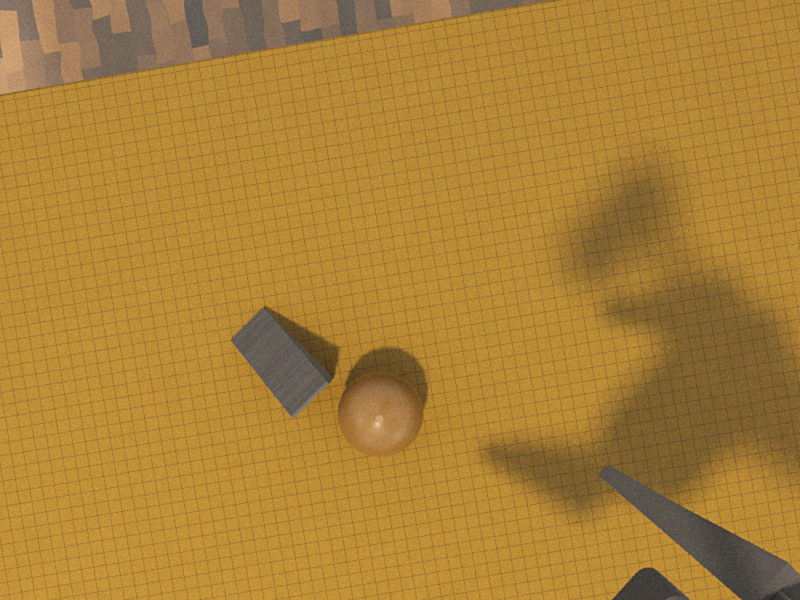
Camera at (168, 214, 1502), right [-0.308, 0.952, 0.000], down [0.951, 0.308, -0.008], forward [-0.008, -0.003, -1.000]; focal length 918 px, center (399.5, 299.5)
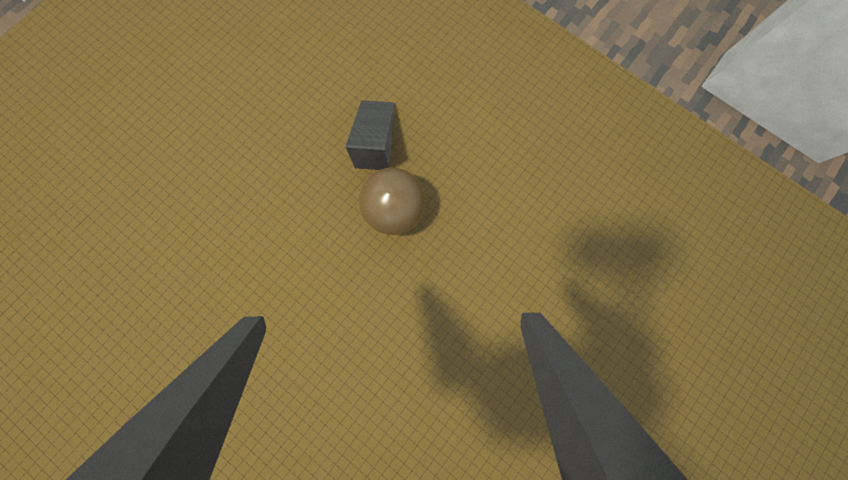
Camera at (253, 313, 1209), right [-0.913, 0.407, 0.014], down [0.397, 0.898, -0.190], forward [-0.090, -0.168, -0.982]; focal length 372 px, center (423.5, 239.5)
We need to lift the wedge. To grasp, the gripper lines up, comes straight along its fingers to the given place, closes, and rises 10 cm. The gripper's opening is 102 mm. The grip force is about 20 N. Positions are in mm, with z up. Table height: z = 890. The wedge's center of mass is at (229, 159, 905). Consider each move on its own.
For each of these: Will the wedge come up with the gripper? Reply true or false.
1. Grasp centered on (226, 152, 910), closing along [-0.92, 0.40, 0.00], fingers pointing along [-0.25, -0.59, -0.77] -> true
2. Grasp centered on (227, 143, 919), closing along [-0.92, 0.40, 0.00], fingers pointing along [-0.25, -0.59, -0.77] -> false
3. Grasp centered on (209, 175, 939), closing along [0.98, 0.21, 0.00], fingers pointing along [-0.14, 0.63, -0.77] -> false
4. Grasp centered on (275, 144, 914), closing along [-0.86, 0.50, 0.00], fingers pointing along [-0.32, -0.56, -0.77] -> false
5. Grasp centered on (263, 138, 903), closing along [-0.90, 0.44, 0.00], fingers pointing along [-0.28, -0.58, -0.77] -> false
